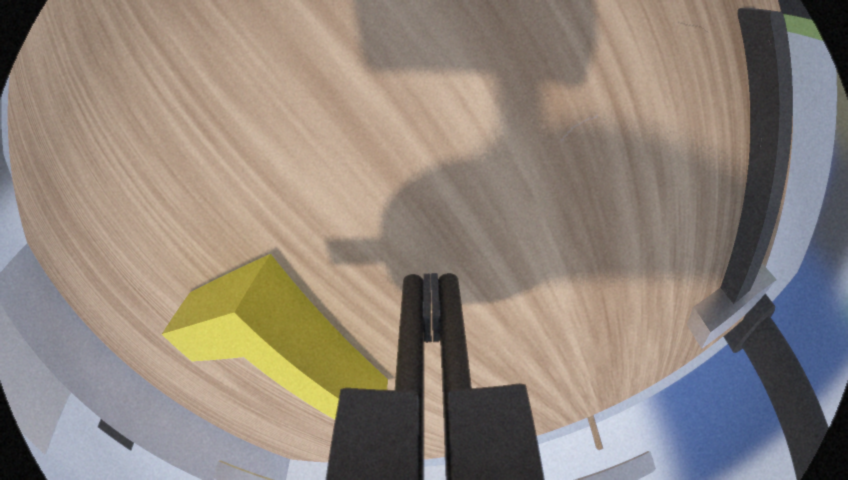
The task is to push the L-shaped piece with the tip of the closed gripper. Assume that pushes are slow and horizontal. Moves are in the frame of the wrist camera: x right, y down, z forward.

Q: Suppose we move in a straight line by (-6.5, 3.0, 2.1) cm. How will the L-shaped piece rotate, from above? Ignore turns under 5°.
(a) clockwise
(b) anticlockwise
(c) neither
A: c

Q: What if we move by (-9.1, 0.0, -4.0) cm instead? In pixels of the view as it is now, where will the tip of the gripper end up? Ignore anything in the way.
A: (146, 291)

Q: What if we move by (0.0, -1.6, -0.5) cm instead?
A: (431, 240)

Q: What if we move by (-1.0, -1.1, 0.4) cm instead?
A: (402, 254)

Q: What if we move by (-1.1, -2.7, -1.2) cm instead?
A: (394, 204)

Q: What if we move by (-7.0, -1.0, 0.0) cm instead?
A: (254, 255)

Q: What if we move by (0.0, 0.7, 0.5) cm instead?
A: (430, 303)
